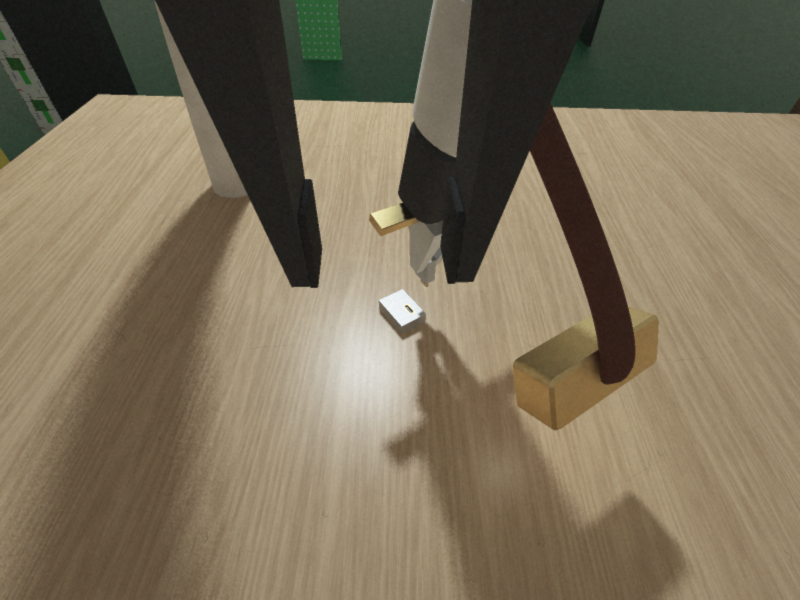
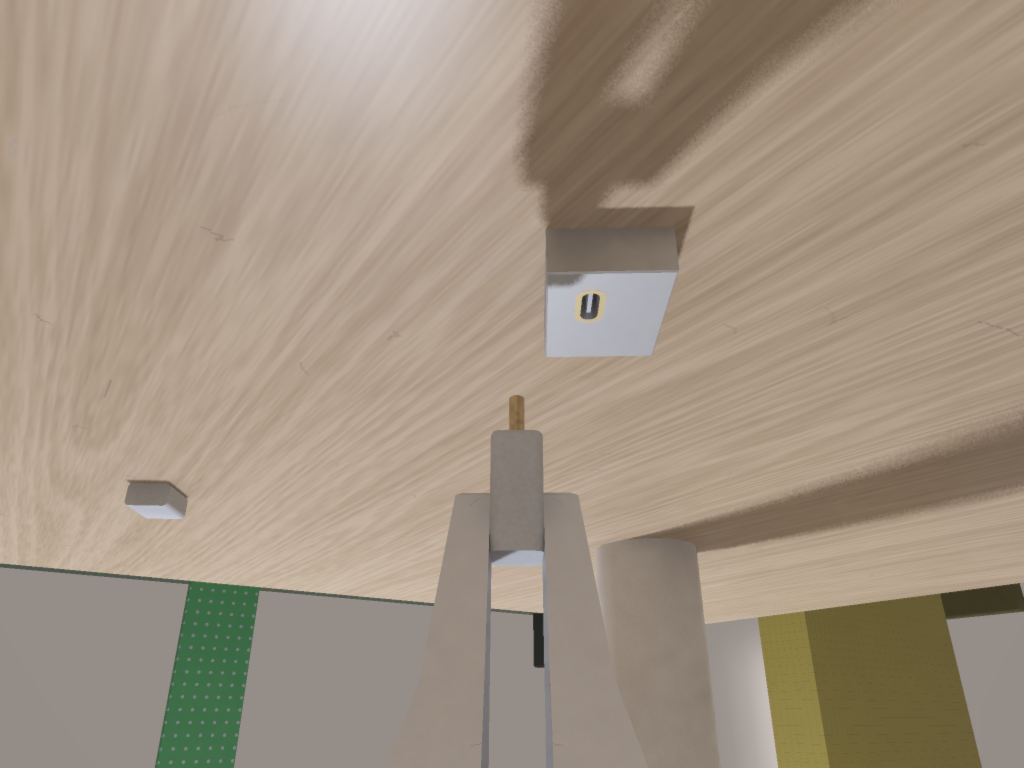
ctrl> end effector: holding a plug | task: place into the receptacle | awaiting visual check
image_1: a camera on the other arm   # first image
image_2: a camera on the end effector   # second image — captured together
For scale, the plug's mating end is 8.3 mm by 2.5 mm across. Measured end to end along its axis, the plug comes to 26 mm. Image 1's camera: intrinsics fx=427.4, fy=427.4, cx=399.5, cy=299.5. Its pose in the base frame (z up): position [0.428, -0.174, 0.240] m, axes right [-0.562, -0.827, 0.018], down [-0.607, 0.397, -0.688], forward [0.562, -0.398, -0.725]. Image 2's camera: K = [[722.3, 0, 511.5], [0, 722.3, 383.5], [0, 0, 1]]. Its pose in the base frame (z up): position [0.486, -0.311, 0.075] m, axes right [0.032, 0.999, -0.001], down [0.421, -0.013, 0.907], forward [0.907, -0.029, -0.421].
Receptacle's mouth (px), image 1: (409, 309)
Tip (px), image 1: (424, 283)
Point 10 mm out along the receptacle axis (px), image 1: (409, 299)
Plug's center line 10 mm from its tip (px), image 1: (424, 273)
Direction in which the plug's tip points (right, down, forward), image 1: [0.00, 0.71, 0.70]
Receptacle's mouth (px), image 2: (589, 306)
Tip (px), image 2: (516, 403)
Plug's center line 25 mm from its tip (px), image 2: (516, 555)
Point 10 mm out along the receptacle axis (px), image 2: (592, 357)
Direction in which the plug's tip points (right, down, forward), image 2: [0.00, -0.92, 0.39]
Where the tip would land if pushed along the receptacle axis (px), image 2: (516, 309)
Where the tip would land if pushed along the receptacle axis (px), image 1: (422, 301)
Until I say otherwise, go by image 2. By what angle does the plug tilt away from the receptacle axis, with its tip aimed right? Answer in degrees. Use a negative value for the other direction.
0
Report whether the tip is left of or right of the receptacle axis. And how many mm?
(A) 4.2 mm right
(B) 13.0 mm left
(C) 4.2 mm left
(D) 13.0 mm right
B
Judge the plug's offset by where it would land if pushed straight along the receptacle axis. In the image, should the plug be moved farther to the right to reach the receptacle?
Yes
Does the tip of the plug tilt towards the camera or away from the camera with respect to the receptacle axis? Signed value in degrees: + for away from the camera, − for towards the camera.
-2
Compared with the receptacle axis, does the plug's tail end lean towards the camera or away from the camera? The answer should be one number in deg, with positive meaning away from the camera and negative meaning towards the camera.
2
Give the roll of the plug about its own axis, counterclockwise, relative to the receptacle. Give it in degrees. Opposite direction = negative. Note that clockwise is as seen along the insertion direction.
-1
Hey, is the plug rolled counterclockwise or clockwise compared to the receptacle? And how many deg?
Clockwise, 1°
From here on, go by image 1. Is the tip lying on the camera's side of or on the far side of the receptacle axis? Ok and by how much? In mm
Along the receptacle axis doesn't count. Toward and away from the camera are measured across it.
Far side, 8.5 mm
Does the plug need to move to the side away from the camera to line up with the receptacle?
No
